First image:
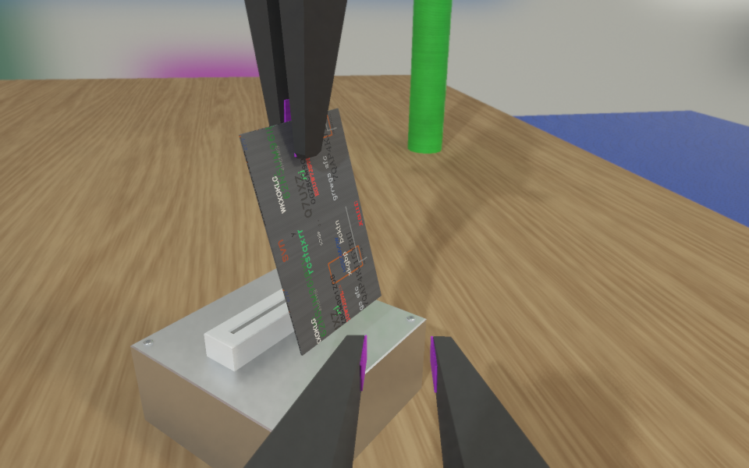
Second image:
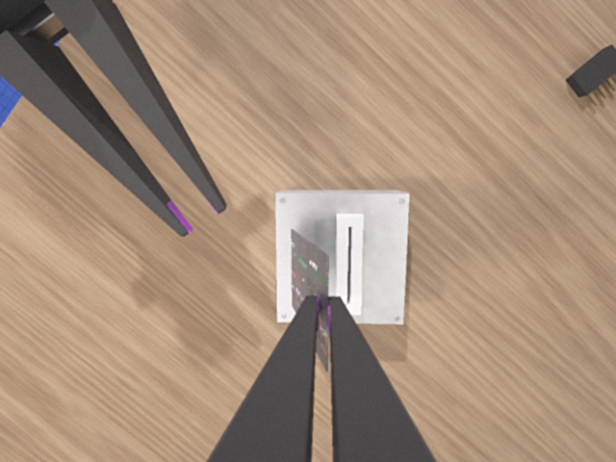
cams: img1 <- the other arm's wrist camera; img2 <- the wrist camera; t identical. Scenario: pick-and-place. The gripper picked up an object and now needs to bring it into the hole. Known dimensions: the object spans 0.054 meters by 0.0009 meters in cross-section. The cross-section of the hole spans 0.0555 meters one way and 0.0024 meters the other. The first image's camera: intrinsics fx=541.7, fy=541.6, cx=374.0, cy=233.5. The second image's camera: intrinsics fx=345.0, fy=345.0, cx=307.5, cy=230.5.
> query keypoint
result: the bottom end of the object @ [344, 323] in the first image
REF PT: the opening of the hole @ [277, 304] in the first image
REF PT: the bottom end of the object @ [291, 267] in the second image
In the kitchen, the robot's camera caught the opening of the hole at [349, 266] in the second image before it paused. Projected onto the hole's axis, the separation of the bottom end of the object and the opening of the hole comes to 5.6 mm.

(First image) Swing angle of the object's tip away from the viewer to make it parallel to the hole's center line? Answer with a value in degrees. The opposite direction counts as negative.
10
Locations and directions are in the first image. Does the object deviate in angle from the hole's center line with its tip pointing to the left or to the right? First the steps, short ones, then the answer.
Tip at [344, 323]
50 mm back along its center line: [316, 210]
If it were straight, that would be at [344, 213]
The difference has a component of 27.4 px to the left
At about 2.57 px/mm, that's 27.4 / 2.57 = 10.7 mm
Its rear end leans asin(10.7 / 50) = 12° that way, so its tip points to the right
So: Right
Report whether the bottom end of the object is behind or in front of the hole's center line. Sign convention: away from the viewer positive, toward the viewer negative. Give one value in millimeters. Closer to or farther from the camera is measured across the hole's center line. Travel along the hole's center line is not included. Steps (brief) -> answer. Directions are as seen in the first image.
The first image: tip at [344, 323], hole at [277, 304]
The second image: tip at [291, 267], hole at [349, 266]
Let g be the gap along the axis, d the offset away from the first image's camera, and s the offset to the right in the first image
s ≈ 29.2 mm
In the first image it looks -10.3 mm out along the axis: 0.85 g + 0.52 d - 0.03 s = -10.3
In the second image it looks -9.3 mm out along the axis: 0.27 g + 0.86 d + 0.43 s = -9.3
Solving: g = 5.5 mm, d = -27.1 mm
So: -27.1
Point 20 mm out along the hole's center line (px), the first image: [275, 266]
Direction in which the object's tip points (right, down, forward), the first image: [0.21, 0.94, 0.27]
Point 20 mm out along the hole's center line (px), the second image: [351, 274]
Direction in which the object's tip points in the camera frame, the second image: [-0.23, -0.14, 0.96]
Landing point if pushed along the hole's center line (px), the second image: [292, 265]
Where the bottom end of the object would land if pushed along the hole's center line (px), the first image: [344, 334]
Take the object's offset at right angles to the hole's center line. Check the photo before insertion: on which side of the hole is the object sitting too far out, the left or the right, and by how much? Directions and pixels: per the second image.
The left, 39.6 mm
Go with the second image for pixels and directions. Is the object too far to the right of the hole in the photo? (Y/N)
N
